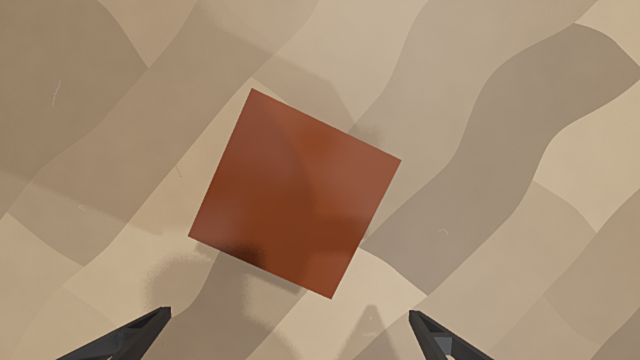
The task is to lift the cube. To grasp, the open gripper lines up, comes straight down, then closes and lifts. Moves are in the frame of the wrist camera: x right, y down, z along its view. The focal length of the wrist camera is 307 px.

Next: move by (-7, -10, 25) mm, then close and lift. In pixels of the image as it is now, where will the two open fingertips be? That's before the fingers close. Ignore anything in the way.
(181, 270) and (379, 274)

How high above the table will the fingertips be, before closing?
17 mm

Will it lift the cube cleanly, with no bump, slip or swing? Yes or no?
No

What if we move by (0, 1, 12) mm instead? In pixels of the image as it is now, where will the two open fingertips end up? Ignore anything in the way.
(184, 303) and (400, 306)

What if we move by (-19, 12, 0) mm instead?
(126, 340) and (364, 343)
